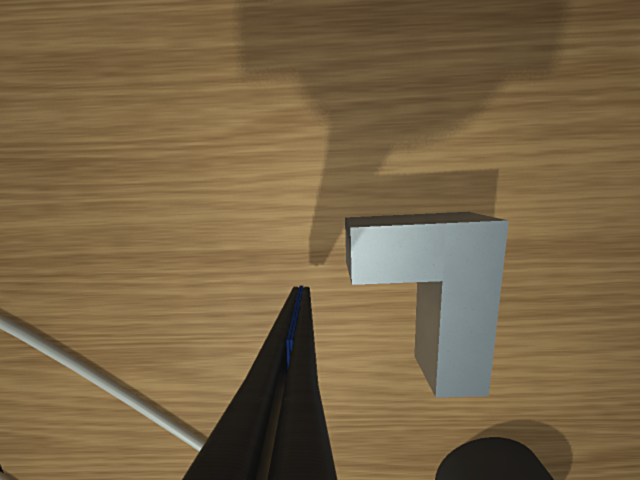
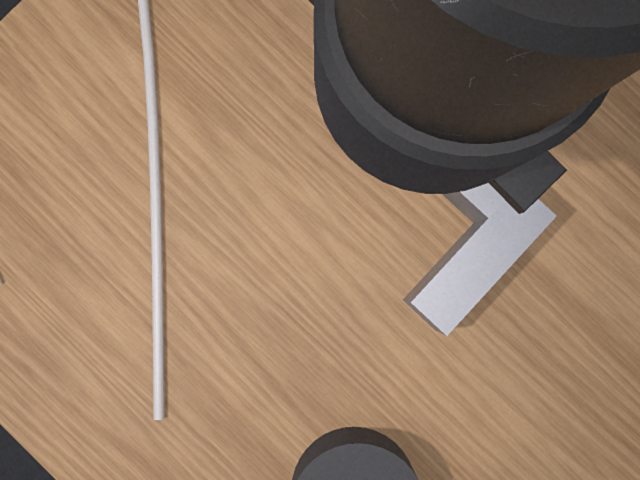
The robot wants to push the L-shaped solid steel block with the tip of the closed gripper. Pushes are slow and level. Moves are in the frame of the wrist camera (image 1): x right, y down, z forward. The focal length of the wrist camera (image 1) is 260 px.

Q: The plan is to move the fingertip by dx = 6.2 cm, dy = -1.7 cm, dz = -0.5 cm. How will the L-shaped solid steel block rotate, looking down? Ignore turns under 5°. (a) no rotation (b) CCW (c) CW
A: c

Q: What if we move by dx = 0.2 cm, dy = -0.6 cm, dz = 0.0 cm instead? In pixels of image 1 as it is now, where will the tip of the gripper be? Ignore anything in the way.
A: (305, 287)

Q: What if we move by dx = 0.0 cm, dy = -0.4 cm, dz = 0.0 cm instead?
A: (301, 291)
